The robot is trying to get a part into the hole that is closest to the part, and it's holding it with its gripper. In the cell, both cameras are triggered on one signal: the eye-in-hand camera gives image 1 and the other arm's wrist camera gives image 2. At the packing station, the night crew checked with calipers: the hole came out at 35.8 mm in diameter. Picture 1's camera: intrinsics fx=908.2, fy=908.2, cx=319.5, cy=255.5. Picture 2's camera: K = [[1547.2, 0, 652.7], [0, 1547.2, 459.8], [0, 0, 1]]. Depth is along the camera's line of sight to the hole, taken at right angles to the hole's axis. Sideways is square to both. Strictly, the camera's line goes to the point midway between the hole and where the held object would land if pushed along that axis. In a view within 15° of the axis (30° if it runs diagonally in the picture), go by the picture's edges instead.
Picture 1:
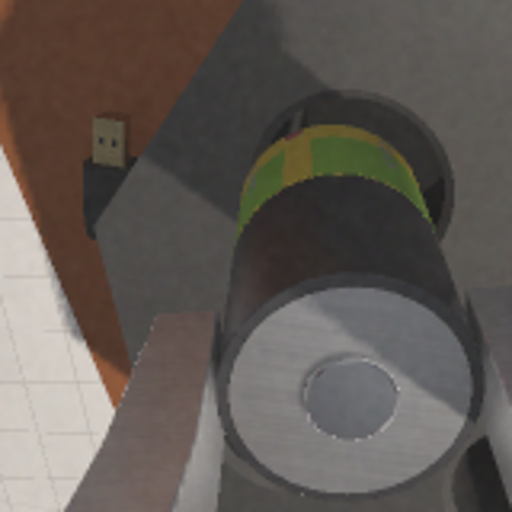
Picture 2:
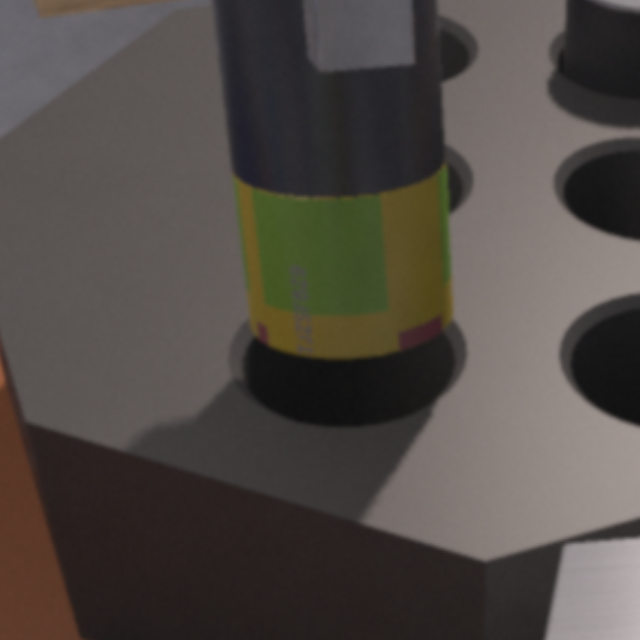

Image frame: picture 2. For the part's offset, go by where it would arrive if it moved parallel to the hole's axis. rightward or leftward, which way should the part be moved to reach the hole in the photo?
leftward
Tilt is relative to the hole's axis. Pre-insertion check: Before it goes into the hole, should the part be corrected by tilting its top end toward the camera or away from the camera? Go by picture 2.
Its top end should be tilted 13° toward the camera.
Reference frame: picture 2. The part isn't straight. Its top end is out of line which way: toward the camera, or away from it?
away
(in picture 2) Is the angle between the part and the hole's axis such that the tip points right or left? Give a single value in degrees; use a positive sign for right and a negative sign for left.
1
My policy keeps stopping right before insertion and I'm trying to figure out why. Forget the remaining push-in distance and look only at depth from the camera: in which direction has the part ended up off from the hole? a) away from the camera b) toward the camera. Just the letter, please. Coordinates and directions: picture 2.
b
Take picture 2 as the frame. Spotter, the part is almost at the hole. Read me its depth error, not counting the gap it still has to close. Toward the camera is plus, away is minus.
+2.0 mm
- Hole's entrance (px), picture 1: [349, 192]
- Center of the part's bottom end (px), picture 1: [330, 211]
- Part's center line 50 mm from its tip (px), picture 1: [345, 350]
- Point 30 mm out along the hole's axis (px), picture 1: [318, 255]
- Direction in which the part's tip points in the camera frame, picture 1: [-0.03, -0.42, 0.91]
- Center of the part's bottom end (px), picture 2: [353, 317]
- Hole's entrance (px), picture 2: [349, 351]
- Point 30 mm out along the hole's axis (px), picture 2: [339, 199]
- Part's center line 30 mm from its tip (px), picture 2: [337, 139]
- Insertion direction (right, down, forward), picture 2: [-0.08, 0.75, 0.66]
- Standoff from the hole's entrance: 8.6 mm
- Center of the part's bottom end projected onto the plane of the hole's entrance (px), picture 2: [355, 358]
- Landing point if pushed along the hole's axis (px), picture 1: [338, 195]
